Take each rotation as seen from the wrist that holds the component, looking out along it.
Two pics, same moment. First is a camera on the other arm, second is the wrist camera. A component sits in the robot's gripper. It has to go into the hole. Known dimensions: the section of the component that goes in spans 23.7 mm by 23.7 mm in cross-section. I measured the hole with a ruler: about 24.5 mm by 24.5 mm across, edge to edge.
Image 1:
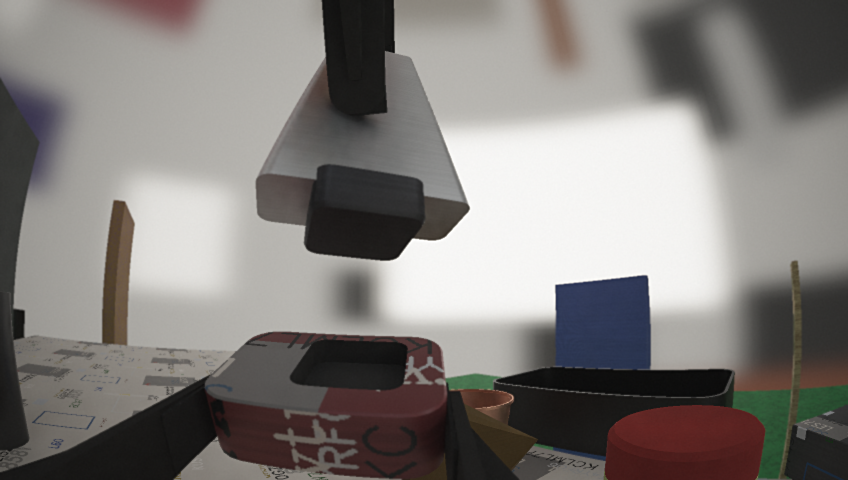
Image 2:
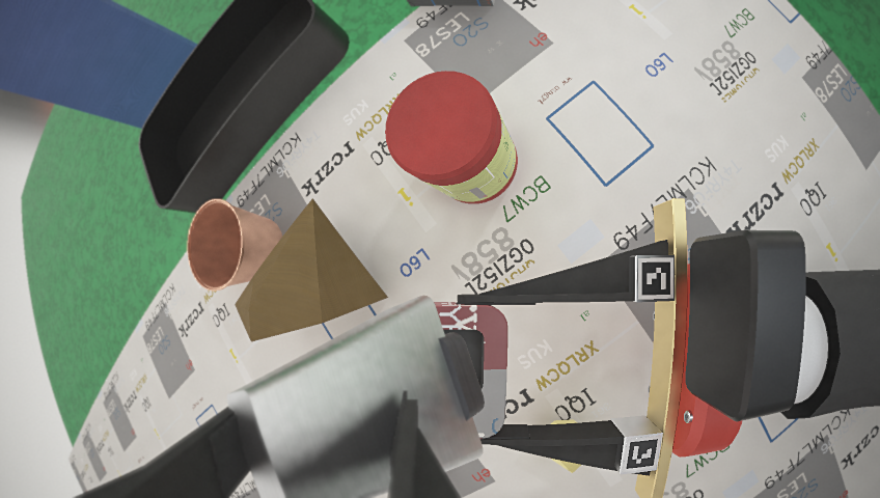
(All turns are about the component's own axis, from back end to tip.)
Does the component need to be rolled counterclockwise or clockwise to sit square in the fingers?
Clockwise
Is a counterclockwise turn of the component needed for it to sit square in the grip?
No
